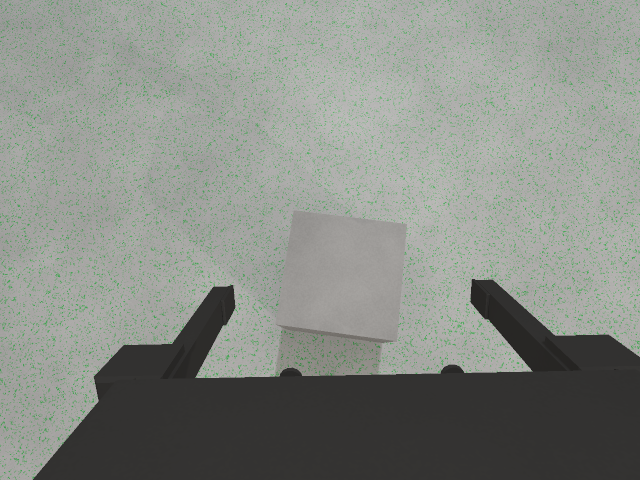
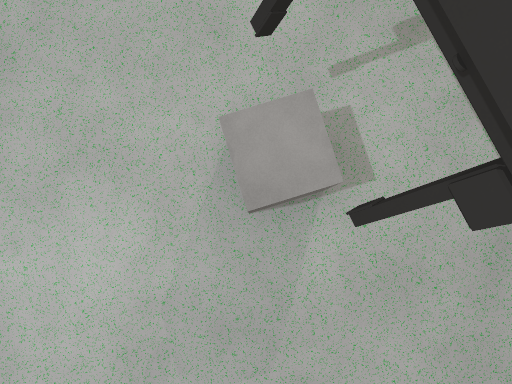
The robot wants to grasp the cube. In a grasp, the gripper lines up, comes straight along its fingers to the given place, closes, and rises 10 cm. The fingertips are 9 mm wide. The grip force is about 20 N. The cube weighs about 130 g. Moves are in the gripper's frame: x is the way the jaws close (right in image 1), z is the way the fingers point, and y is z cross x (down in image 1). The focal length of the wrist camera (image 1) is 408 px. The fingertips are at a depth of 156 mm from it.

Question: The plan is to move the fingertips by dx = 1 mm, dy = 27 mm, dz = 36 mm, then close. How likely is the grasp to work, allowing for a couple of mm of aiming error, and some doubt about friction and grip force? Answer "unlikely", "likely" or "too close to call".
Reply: likely

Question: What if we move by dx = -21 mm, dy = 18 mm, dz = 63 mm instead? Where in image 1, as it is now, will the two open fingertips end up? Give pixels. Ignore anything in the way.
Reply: (224, 282) and (389, 278)

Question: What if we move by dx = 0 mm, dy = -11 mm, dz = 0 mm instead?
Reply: (232, 268) and (472, 262)

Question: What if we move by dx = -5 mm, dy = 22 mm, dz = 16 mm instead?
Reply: (236, 328) and (443, 324)

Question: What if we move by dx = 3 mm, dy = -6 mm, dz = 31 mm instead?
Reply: (254, 257) and (454, 251)
